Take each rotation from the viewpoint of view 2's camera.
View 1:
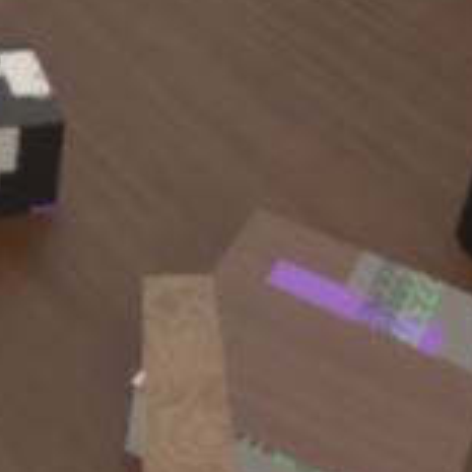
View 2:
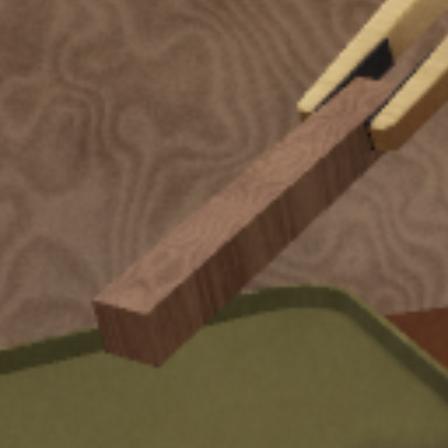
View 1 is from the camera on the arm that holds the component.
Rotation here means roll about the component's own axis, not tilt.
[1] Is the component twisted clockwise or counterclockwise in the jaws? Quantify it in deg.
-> counterclockwise, 0.1°
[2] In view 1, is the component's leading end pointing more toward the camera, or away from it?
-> away
